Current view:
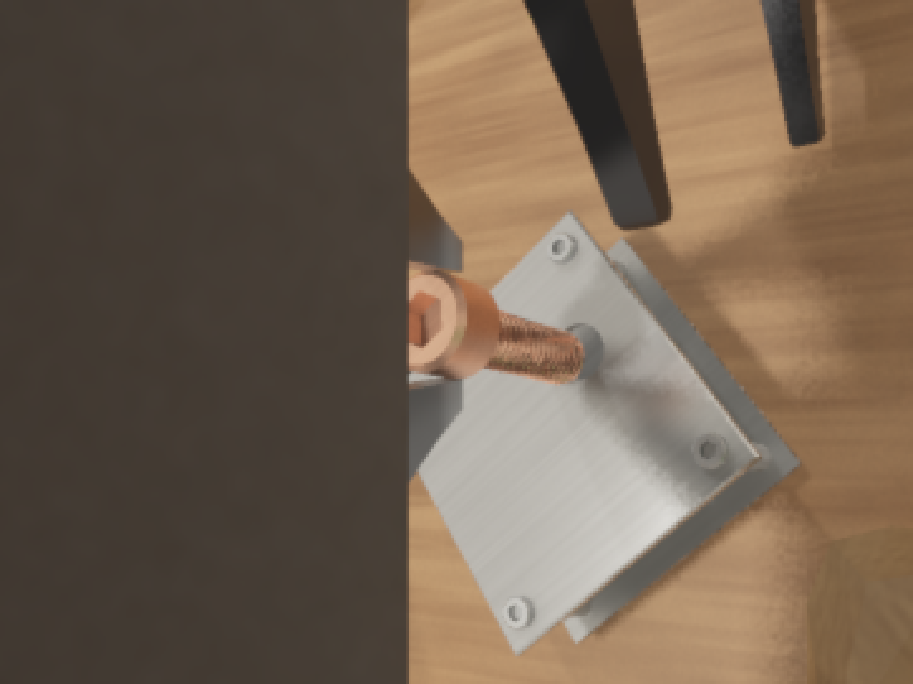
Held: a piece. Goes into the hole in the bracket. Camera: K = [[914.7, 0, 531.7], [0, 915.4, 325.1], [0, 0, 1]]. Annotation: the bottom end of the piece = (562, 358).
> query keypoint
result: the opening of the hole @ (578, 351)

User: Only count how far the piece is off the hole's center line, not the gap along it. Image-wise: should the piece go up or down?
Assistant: Up
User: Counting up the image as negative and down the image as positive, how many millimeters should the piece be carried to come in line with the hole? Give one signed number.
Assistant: -2.0 mm
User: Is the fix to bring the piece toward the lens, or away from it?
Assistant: Toward the lens, 2.2 mm.
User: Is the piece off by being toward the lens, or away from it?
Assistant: Away from the lens, 2.2 mm.
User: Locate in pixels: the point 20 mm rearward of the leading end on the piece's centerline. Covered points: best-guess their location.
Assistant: (498, 340)
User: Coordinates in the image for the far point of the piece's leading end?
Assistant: (541, 352)
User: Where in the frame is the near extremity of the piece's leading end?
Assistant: (583, 364)
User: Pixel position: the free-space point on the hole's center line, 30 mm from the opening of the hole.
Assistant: (480, 322)
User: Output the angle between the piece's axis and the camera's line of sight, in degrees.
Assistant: 33
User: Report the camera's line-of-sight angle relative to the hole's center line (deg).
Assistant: 32
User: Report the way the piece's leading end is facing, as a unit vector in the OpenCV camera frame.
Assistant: [0.55, 0.17, 0.82]
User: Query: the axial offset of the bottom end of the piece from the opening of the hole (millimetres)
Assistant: 1.3
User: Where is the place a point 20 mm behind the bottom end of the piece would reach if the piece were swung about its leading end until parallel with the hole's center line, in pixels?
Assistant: (498, 340)
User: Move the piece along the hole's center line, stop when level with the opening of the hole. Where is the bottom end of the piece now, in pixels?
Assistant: (565, 359)
